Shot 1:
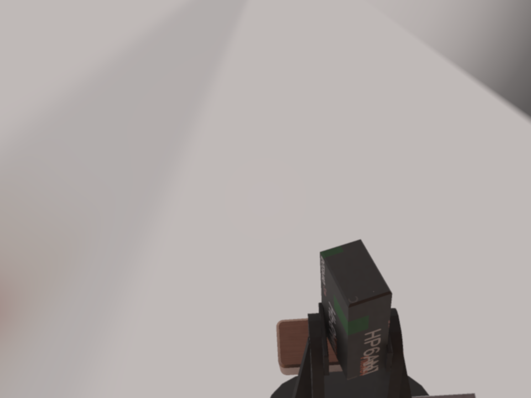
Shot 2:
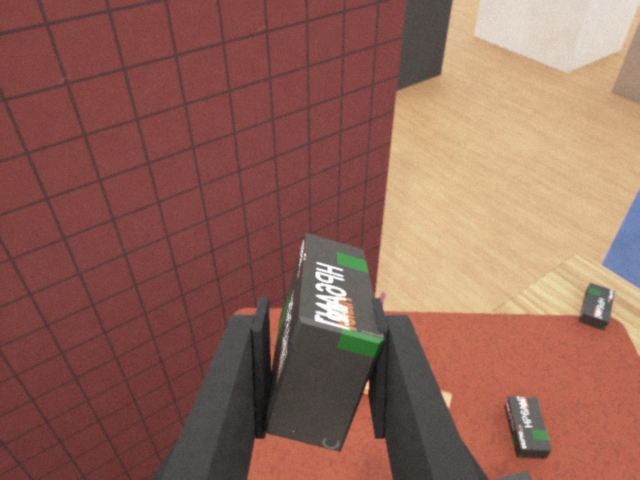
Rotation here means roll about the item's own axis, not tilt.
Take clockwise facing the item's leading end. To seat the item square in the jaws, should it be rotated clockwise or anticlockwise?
Clockwise
